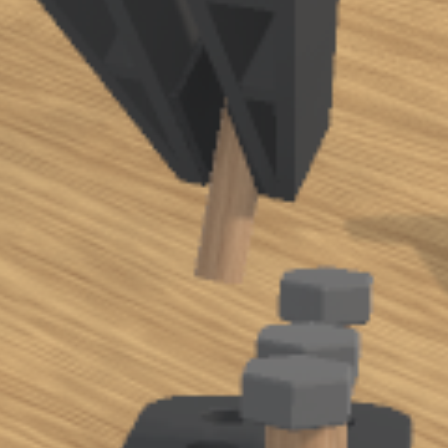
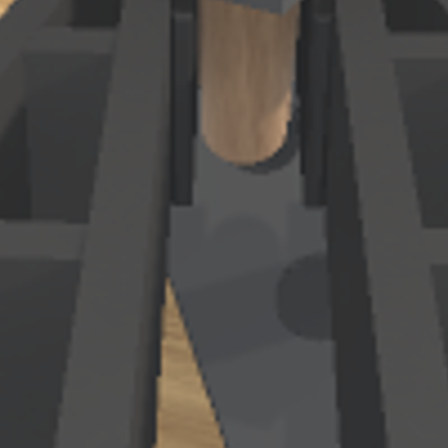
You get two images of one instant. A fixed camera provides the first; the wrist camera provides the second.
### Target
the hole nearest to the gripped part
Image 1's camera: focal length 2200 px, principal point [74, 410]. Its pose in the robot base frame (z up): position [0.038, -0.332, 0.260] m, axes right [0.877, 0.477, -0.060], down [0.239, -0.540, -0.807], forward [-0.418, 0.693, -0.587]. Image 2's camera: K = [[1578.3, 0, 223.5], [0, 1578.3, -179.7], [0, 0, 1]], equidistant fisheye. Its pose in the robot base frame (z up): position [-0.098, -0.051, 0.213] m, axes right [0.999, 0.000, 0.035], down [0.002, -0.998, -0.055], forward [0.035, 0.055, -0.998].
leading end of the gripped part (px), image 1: [217, 279]
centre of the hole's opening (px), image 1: [225, 416]
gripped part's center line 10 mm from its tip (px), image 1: [229, 217]
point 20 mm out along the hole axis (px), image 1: [228, 295]
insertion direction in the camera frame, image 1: [0.00, 0.96, 0.27]
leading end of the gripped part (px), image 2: [244, 123]
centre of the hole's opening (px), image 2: [260, 131]
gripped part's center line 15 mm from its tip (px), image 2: [247, 54]
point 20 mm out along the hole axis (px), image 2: [246, 88]
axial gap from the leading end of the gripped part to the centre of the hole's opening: 23.2 mm
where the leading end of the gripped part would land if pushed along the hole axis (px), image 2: [260, 169]
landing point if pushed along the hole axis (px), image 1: [215, 422]

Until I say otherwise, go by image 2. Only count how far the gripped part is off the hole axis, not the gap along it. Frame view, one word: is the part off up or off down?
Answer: down

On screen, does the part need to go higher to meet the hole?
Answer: Yes

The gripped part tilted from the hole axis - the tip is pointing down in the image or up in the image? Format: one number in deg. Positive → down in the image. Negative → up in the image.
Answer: +10

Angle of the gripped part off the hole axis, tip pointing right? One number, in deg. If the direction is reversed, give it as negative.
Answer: -5

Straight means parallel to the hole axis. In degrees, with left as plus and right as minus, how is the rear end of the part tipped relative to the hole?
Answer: -5°

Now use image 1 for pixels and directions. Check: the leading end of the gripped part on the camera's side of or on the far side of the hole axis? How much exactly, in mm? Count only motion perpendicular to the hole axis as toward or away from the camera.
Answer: 3.6 mm to the camera's side

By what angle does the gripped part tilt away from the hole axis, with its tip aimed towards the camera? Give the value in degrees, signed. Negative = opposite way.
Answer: +7

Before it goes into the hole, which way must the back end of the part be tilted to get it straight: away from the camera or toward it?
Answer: The back end must be tilted 7° toward the camera.
